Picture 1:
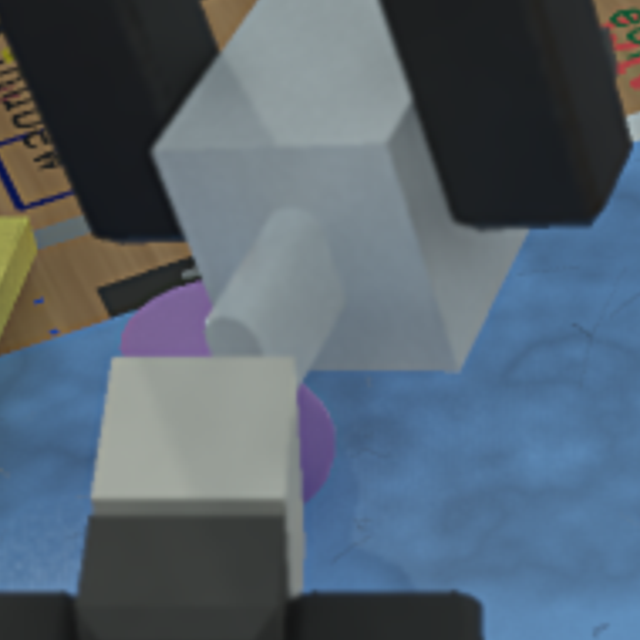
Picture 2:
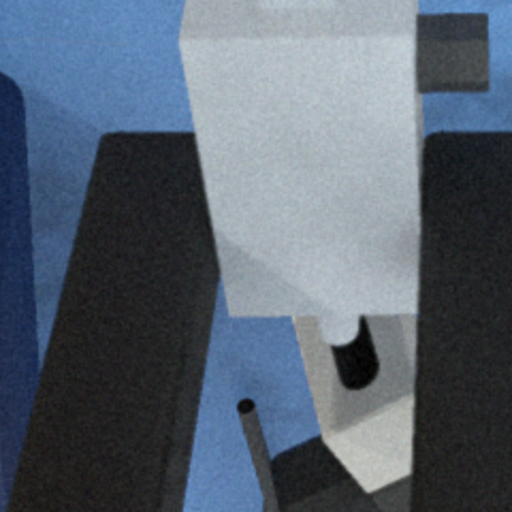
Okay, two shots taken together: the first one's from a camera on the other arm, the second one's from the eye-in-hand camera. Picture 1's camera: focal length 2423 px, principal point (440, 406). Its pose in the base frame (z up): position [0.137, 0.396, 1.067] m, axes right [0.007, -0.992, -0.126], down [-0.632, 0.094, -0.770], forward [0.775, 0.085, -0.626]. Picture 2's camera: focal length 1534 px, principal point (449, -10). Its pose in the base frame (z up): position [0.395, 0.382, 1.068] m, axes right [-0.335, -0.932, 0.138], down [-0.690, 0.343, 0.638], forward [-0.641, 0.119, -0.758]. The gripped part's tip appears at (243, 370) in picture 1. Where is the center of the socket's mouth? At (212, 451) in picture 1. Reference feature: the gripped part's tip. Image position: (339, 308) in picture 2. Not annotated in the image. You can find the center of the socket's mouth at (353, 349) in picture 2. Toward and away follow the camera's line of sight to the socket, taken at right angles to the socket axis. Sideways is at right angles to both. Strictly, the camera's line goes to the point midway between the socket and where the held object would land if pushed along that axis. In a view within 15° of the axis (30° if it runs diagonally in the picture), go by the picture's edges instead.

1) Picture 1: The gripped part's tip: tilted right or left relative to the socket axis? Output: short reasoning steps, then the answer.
Tip at (243, 370)
30 mm back along its center line: (386, 128)
If it were straight, that would be at (266, 120)
The difference has a component of 120.3 px right
At about 12.67 px/mm, that's 120.3 / 12.67 = 9.5 mm
Its rear end leans asin(9.5 / 30) = 18° that way, so its tip points left
So: left

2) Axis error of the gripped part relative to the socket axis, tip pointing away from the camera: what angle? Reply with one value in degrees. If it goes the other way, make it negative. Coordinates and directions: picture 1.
+3

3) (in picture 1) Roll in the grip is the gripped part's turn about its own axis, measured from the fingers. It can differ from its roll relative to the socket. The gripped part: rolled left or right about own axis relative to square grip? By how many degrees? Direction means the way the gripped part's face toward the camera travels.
right, 1°

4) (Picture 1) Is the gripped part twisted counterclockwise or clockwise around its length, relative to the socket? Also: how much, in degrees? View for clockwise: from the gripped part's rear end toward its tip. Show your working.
Across its tip, its midline runs from (218, 370) to (268, 370)
Matched to the socket, that would run from (216, 364) to (270, 376)
So it's rolled about 15° clockwise
So: clockwise, 15°
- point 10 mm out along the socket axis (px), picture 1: (222, 354)
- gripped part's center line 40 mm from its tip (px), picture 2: (311, 35)
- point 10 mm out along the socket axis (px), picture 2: (318, 303)
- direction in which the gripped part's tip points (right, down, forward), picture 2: [0.02, 0.75, 0.66]
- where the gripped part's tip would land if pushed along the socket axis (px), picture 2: (367, 345)
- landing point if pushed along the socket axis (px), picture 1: (236, 448)

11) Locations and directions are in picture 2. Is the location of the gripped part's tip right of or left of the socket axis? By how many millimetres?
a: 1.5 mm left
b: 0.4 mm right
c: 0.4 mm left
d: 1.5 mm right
d

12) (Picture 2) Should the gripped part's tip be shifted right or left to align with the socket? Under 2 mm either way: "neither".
neither
